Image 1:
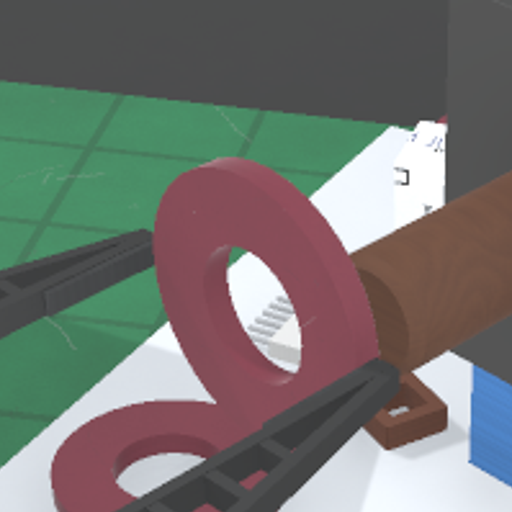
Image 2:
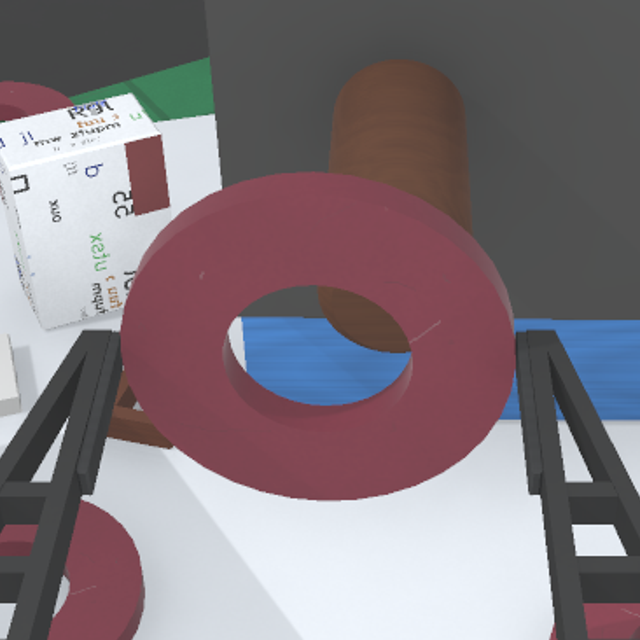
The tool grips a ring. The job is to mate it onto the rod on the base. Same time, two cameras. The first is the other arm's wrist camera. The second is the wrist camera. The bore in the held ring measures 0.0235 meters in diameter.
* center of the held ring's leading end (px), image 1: [275, 304]
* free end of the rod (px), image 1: [370, 319]
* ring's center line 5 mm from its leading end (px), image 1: [252, 316]
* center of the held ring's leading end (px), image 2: [321, 335]
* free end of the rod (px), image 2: [396, 301]
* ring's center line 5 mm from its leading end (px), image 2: [317, 361]
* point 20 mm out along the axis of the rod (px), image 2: [395, 400]
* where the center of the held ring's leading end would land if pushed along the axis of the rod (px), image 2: [325, 278]
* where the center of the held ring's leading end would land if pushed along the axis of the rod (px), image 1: [329, 276]
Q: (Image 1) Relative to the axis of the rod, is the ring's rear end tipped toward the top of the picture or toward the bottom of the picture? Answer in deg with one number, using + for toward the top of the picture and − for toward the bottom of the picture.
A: 1
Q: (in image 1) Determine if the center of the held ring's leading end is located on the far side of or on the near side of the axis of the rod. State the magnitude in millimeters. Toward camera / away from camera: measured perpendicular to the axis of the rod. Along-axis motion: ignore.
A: 4.6 mm to the far side
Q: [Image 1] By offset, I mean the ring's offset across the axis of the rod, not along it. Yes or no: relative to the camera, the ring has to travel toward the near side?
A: Yes
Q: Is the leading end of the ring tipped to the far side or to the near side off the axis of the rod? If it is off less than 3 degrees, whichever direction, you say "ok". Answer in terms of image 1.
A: ok
